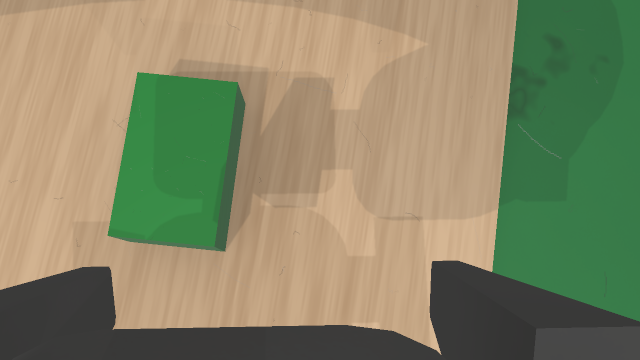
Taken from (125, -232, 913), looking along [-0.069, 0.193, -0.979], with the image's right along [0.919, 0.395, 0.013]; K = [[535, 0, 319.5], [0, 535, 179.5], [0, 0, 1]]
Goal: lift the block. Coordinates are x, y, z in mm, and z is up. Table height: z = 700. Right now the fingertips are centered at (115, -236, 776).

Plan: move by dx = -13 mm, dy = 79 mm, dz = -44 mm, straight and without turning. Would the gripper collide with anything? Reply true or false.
false

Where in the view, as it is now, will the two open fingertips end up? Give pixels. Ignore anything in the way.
(229, 72) and (448, 69)

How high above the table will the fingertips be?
32 mm

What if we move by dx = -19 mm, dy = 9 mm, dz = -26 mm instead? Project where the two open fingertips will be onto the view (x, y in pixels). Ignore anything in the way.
(103, 239) and (364, 235)

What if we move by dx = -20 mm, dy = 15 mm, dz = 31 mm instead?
(3, 185) and (398, 179)

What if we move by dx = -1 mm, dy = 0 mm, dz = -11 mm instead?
(124, 291) and (417, 286)
